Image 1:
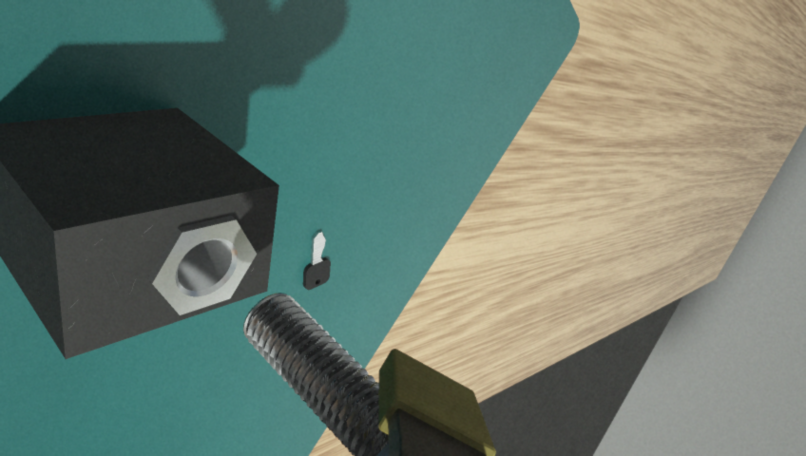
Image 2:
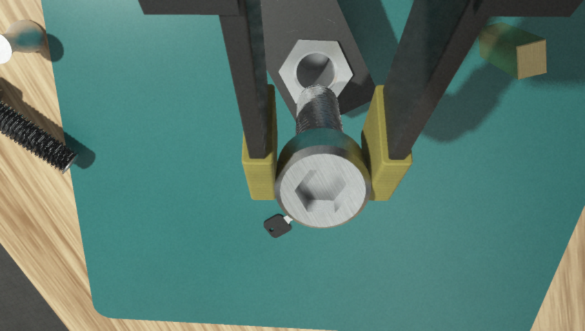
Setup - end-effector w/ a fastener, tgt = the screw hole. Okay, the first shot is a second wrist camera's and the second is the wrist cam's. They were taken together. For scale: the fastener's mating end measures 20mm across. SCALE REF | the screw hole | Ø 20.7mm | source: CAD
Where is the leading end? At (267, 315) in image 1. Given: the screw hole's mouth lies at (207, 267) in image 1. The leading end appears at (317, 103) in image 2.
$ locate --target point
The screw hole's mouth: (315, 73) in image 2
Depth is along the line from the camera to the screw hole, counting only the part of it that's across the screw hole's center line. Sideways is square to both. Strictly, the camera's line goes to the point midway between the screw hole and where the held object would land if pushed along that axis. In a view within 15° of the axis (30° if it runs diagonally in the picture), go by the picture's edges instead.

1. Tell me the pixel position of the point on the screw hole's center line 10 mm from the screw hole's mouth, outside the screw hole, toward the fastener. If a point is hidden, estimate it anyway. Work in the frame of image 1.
(222, 282)
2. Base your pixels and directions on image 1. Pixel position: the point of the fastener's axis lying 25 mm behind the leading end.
(312, 362)
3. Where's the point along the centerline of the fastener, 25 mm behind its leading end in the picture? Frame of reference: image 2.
(318, 123)
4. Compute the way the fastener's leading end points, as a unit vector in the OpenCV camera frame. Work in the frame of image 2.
[0.03, -0.47, 0.88]
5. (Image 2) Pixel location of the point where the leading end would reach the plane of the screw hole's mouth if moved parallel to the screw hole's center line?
(314, 86)
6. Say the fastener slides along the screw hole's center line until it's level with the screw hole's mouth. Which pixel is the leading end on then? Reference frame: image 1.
(222, 271)
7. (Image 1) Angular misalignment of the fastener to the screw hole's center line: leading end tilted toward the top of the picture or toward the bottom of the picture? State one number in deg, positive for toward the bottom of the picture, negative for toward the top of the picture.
-1.0
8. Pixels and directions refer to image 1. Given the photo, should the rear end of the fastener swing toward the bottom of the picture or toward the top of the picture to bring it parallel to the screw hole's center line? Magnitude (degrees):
1.0 deg up
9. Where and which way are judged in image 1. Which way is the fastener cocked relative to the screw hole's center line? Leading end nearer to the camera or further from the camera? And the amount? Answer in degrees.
1.6 deg nearer
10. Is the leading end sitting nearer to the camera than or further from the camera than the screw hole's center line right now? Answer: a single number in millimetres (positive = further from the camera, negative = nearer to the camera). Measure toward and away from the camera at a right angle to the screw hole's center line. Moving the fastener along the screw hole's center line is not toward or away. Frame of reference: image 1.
6.5
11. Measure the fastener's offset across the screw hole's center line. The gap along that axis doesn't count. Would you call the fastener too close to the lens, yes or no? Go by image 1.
No
